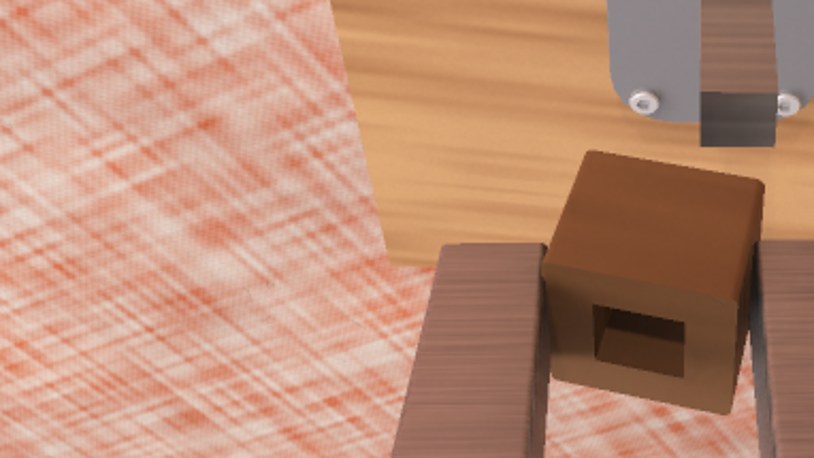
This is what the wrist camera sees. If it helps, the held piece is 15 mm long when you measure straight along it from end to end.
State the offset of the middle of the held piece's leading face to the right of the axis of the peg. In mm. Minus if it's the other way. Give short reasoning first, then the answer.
Leading end at (673, 223), peg at (738, 120)
Gap along the axis ≈ 4.7 mm
Pushed straight on, it lands at (674, 188)
Its miss has a component of 63.5 px left
Scale that way ≈ 9.67 px/mm
Offset = 63.5 / 9.67 = 6.6 mm
Final answer: -6.6
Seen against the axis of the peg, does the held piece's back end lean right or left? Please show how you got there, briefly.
Leading end at (673, 223)
10 mm back along its center line: (650, 301)
If it were straight, that would be at (671, 304)
The difference has a component of 21.1 px left
At about 10.35 px/mm, that's 21.1 / 10.35 = 2.0 mm
Its back end leans asin(2.0 / 10) = 12° that way, so its leading end points right
Final answer: Left
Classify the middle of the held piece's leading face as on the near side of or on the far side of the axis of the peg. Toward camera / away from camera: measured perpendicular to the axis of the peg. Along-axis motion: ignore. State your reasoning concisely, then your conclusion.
Leading end at (673, 223), peg at (738, 120)
Gap along the axis ≈ 4.7 mm
Pushed straight on, it lands at (674, 188)
Its miss has a component of 68.7 px to the far side
Scale that way ≈ 6.72 px/mm
Offset = 68.7 / 6.72 = 10.2 mm
Final answer: Far side
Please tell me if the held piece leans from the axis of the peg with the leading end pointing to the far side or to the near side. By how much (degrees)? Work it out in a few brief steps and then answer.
Leading end at (673, 223)
10 mm back along its center line: (650, 301)
If it were straight, that would be at (671, 304)
The difference has a component of 0.4 px to the near side
At about 6.44 px/mm, that's 0.4 / 6.44 = 0.1 mm
Its back end leans asin(0.1 / 10) = 1° that way, so its leading end points to the far side
Final answer: Far side, 1 deg
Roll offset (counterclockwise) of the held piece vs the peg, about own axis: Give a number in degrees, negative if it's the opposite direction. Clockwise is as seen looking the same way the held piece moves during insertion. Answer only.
-1
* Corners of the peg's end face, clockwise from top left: (700, 91), (778, 92), (774, 147), (699, 146)
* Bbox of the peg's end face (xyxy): [699, 91, 778, 147]
